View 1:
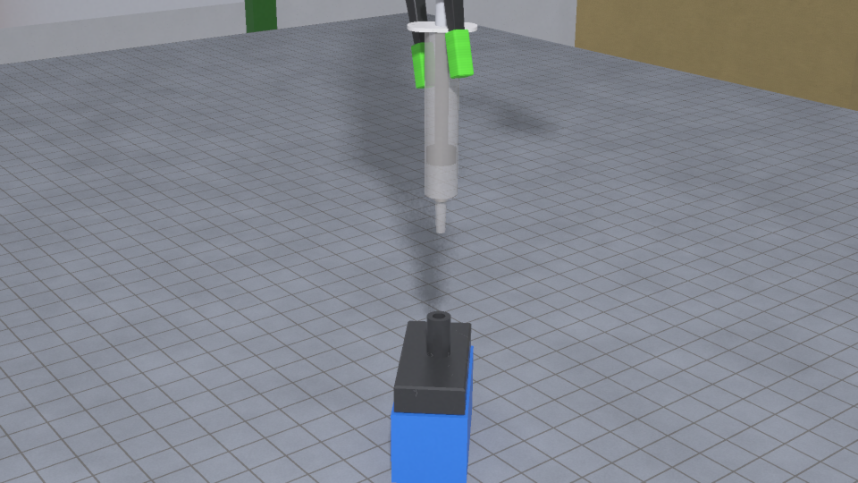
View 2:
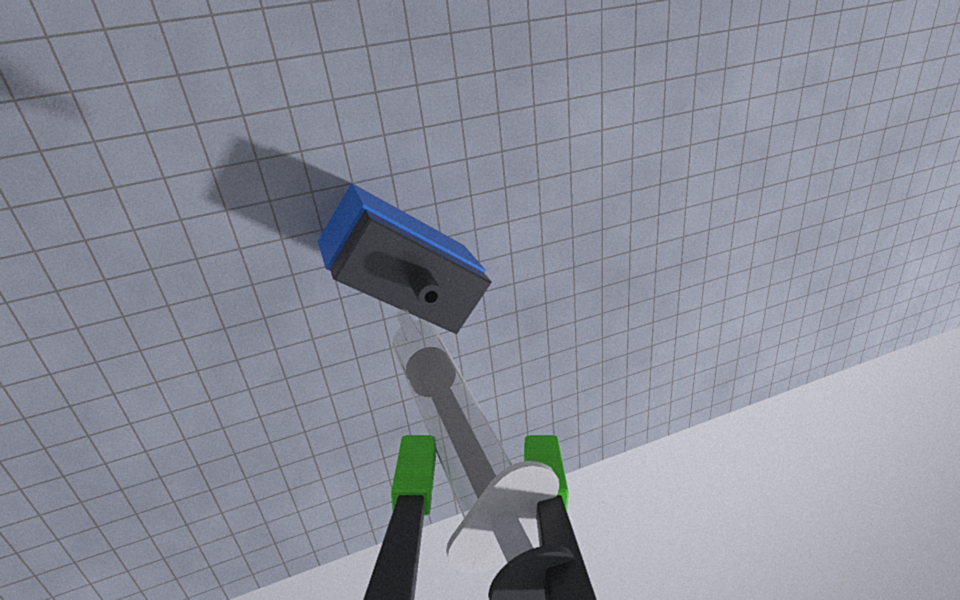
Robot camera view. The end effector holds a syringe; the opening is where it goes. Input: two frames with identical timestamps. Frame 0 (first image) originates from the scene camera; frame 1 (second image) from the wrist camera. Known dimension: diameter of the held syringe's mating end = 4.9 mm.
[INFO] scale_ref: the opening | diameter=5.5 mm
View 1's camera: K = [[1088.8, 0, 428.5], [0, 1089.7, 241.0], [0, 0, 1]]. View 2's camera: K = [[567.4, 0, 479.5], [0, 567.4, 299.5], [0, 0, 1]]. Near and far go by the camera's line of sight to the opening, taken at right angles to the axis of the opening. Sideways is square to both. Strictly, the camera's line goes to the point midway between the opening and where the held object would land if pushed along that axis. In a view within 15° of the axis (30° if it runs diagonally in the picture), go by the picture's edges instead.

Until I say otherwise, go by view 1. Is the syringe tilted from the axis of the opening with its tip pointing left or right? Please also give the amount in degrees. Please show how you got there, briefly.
Tip at (440, 231)
50 mm back along its center line: (441, 119)
If it were straight, that would be at (441, 119)
The difference has a component of 0.0 px left
At about 2.41 px/mm, that's 0.0 / 2.41 = 0.0 mm
Its back end leans asin(0.0 / 50) = 0° that way
Answer: 0°
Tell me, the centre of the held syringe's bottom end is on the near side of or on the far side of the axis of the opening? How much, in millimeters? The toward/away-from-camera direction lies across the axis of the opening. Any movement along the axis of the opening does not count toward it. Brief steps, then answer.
View 1: tip at (440, 231), opening at (438, 316)
View 2: tip at (402, 314), opening at (431, 296)
Let g be the gap along the axis, d the offset away from view 1's camera, and s the offset to the right in view 1
s ≈ 0.5 mm
In view 1 it looks 36.2 mm out along the axis: 0.9 g + 0.43 d = 36.2
In view 2 it looks 0.0 mm out along the axis: 0.51 g - 0.72 d - 0.47 s = 0.0
Solving: g = 30.2 mm, d = 21.0 mm
Answer: 21.0 mm to the far side
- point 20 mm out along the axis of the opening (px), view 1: (439, 272)
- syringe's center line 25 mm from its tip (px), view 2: (421, 354)
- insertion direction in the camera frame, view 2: [-0.34, -0.44, 0.83]
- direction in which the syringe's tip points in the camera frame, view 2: [-0.34, -0.44, 0.83]
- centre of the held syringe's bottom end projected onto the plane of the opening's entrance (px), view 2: (384, 277)
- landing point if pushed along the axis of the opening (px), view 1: (440, 295)
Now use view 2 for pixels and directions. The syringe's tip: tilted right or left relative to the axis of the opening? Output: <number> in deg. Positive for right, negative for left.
0
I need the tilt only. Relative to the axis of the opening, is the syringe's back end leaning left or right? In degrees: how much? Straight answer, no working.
0°
